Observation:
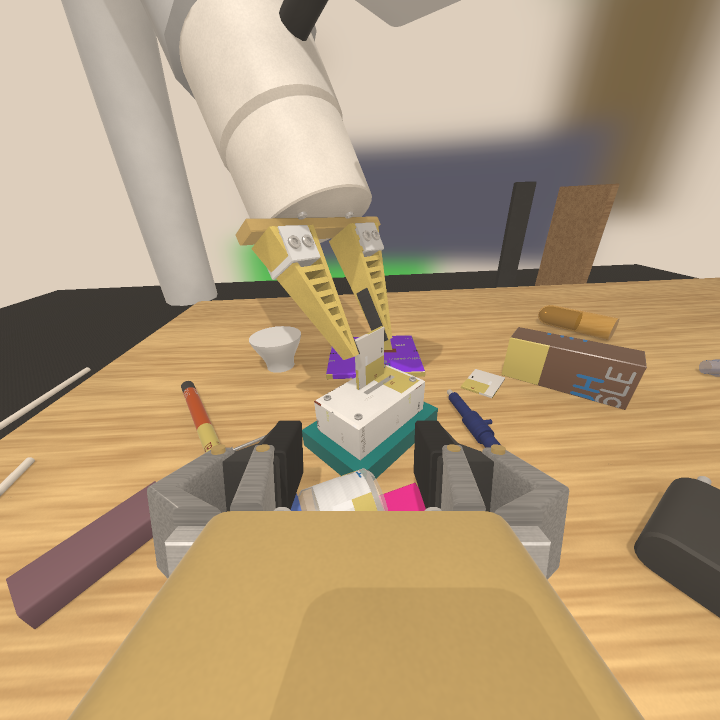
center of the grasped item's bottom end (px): (370, 381)
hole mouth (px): (379, 383)
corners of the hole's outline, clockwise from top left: (363, 391), (390, 374), (395, 376), (367, 393)
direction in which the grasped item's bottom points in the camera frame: [0.04, 0.87, 0.48]
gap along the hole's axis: 0.2 mm
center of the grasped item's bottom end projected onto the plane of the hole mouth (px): (370, 381)
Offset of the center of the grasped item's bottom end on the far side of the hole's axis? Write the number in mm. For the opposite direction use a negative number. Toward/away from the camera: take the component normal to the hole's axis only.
2.7
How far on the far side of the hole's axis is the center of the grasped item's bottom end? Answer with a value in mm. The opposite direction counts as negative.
2.7
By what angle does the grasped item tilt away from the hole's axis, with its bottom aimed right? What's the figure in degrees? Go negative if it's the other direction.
0
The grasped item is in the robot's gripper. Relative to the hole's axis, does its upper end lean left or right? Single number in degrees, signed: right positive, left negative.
0
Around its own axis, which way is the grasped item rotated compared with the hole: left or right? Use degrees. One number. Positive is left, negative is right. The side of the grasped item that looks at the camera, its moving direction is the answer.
-3
